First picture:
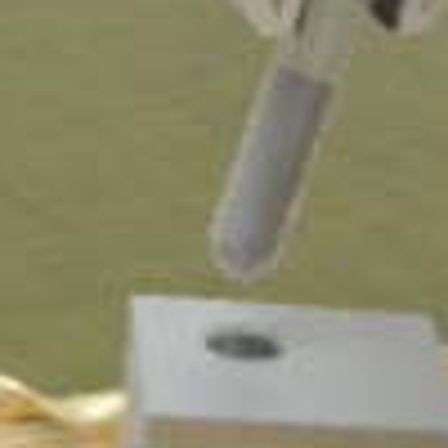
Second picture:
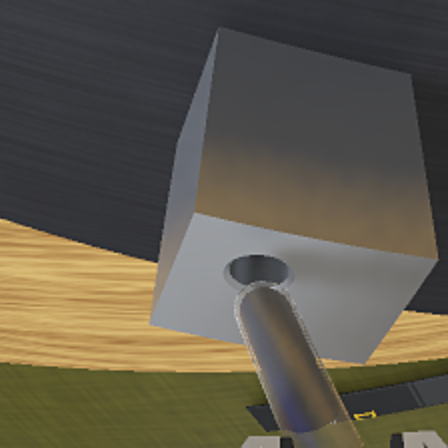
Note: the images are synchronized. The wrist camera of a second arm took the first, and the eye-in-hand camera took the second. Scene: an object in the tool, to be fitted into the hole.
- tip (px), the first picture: (234, 276)
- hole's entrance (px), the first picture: (244, 341)
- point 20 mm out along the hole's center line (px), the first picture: (262, 177)
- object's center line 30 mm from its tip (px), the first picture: (323, 25)
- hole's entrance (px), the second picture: (258, 275)
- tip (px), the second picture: (256, 289)
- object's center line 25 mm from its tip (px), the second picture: (314, 422)
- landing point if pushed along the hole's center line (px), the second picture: (257, 257)
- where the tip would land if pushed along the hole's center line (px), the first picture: (229, 325)
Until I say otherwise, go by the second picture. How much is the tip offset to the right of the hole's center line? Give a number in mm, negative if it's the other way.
-0.3
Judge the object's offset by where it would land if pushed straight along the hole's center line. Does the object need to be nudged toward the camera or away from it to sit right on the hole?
Away from it
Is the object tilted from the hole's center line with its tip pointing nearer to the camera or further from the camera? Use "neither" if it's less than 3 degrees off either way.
further
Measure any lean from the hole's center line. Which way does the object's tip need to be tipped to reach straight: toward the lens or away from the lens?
Toward the lens, by 7°.
